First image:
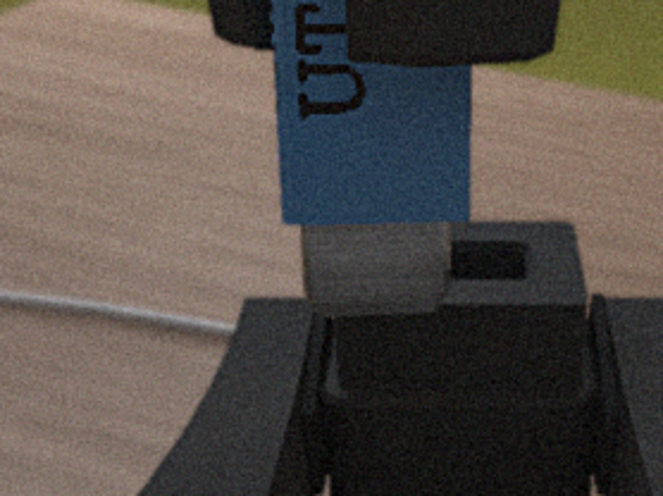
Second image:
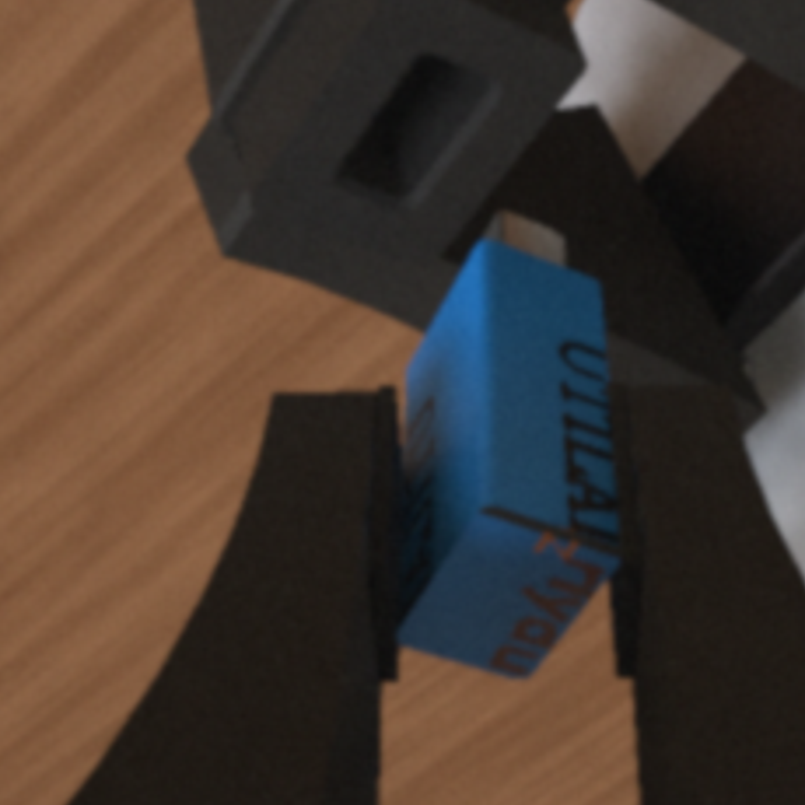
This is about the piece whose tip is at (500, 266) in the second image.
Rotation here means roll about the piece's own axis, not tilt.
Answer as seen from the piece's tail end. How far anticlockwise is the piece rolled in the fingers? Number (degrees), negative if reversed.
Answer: -26
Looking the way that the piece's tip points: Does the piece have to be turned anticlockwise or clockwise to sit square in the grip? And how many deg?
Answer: 26 degrees anticlockwise
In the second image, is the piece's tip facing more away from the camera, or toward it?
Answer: Away
